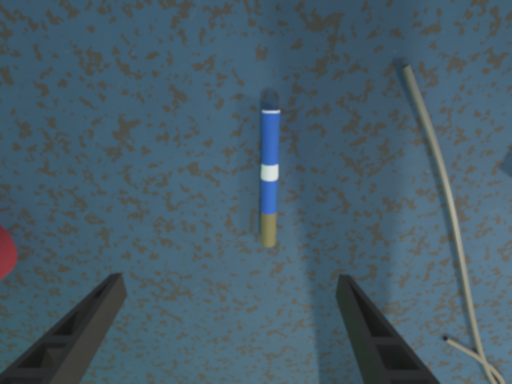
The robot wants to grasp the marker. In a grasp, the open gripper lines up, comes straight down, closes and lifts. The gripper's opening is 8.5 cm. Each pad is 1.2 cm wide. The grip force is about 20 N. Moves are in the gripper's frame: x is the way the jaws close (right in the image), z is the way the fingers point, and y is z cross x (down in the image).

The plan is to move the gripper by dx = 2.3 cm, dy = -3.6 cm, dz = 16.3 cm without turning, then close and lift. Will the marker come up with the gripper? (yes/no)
yes

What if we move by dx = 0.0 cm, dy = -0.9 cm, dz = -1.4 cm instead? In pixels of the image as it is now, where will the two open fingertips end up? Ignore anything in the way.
(100, 295) and (351, 297)

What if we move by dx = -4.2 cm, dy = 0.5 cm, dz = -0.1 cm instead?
(23, 294) and (232, 295)

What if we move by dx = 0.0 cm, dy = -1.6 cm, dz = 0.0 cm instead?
(116, 251) and (342, 252)

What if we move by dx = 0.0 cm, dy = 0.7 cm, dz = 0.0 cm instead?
(128, 297) and (334, 298)
